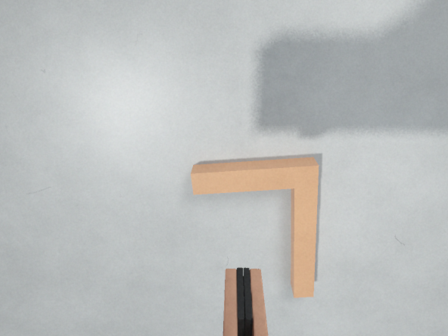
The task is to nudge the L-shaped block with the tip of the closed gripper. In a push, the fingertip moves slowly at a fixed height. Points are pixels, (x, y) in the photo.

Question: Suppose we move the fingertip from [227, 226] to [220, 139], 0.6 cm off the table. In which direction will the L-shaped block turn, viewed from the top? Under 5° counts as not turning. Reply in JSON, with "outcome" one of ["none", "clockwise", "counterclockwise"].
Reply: {"outcome": "clockwise"}
